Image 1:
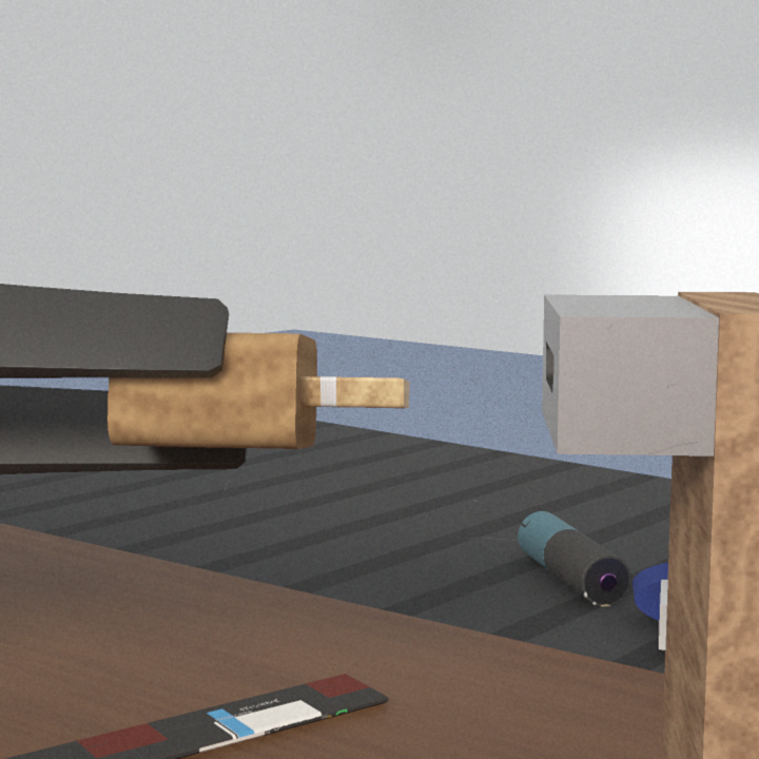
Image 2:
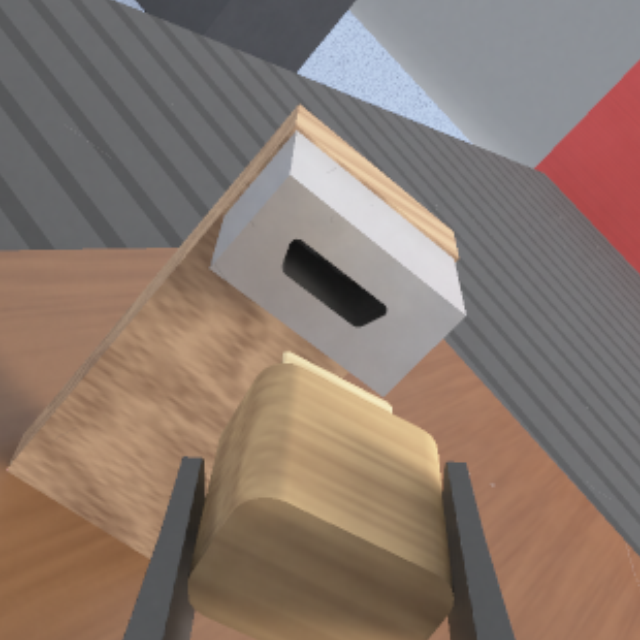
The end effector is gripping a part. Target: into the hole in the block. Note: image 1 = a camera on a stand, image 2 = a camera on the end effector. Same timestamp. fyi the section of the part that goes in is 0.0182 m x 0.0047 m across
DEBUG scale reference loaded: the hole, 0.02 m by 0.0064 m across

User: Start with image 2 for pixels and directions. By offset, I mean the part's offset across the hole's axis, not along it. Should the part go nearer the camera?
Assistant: Yes
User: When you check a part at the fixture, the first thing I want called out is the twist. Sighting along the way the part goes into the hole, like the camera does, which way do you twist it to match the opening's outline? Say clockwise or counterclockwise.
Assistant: clockwise
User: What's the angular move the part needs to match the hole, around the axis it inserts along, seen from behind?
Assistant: 10 degrees clockwise
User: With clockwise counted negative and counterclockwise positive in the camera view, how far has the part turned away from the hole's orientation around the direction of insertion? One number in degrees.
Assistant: +10°
